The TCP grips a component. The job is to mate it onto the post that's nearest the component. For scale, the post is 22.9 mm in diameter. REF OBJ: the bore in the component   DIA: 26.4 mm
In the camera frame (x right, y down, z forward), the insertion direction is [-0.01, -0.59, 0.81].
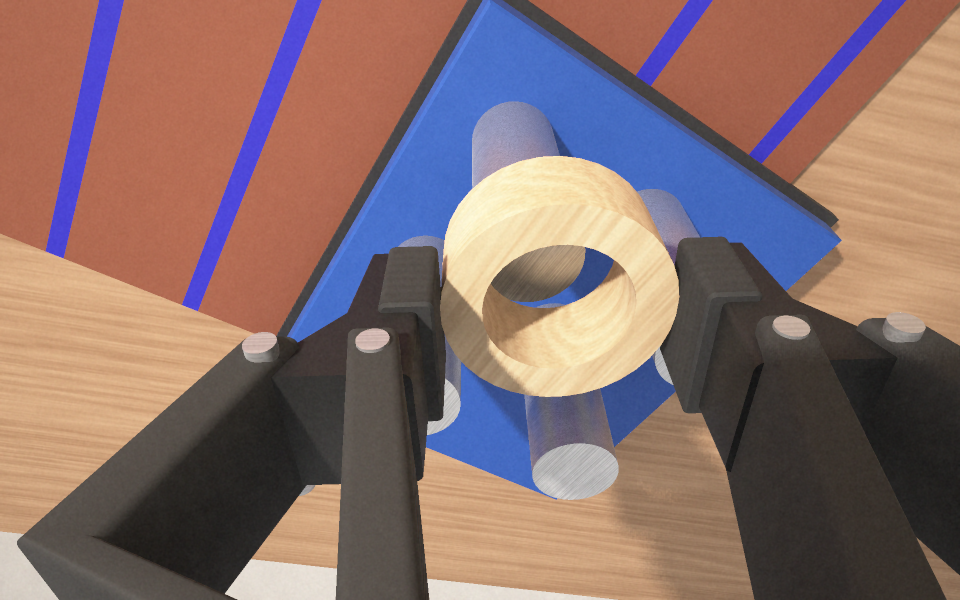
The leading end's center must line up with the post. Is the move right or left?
left

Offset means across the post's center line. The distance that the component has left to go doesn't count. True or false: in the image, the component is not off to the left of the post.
True

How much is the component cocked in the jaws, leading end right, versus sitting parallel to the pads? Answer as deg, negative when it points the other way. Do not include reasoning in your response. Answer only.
0

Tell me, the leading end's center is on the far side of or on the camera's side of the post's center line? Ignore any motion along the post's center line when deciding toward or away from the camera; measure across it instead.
camera's side

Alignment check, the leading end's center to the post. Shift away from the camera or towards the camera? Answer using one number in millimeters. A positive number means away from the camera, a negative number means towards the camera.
+2.7

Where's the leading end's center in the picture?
[548, 253]

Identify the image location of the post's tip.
[529, 256]

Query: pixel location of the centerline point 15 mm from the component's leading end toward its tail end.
[556, 298]

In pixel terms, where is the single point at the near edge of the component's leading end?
[533, 157]

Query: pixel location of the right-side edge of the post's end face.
[585, 247]

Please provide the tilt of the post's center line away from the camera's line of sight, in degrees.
32°

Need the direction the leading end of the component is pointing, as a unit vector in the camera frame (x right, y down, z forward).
[-0.01, -0.59, 0.81]

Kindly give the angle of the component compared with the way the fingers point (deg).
0°

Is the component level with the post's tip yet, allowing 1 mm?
no

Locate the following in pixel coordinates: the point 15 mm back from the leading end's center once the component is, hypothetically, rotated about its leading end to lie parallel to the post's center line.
[556, 298]

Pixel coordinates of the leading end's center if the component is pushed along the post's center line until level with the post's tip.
[545, 242]

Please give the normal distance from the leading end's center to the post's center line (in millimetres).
4.7 mm
